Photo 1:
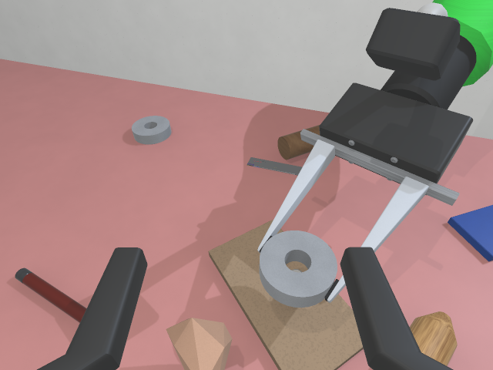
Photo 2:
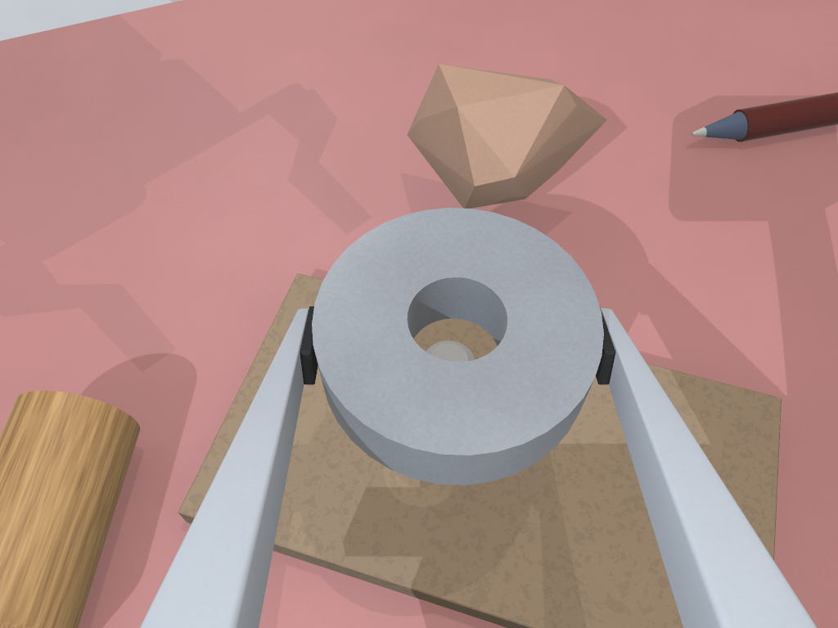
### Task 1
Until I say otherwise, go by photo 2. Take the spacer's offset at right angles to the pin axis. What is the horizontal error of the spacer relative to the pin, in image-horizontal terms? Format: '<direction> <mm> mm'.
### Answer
right 1.0 mm
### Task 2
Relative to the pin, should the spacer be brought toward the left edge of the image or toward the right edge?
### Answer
It should be brought toward the left edge.
